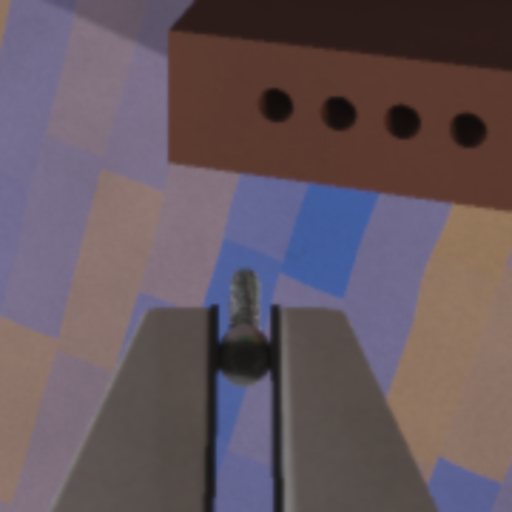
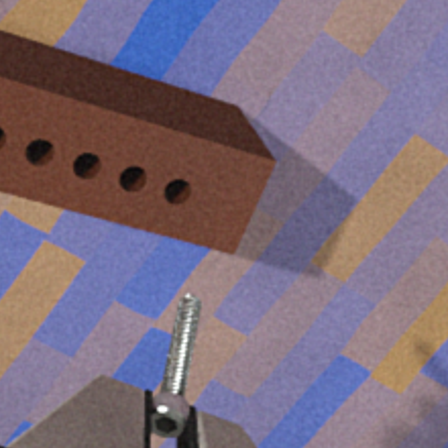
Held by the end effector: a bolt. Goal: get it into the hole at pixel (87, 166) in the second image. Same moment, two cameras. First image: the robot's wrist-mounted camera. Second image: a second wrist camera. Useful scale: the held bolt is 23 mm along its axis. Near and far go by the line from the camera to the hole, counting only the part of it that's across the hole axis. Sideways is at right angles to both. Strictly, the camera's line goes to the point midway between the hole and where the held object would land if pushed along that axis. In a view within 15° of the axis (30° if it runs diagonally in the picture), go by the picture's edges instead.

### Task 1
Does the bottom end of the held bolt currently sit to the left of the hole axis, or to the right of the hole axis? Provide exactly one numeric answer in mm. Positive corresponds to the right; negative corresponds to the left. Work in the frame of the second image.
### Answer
+7.0
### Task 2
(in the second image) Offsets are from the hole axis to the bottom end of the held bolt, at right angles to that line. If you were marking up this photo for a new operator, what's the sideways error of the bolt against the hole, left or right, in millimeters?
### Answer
Right, 7.0 mm
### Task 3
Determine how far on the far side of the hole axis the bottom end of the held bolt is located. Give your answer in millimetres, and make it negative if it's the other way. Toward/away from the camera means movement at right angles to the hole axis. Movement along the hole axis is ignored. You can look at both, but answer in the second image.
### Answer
+4.5
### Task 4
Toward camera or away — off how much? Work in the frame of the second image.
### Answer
4.5 mm away from the camera.
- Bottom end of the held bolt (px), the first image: (244, 282)
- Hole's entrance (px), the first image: (402, 121)
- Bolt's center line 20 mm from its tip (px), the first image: (244, 352)
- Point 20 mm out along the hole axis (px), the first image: (367, 196)
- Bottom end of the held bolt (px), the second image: (190, 302)
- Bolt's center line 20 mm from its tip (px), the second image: (169, 409)
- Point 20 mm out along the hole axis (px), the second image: (105, 223)
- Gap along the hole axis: 39.9 mm
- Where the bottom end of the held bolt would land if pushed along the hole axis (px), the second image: (137, 174)
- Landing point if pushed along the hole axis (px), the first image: (335, 120)
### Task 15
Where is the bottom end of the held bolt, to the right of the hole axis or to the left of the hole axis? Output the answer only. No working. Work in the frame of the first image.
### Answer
Left
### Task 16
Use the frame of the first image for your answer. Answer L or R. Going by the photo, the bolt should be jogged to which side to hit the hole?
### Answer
R
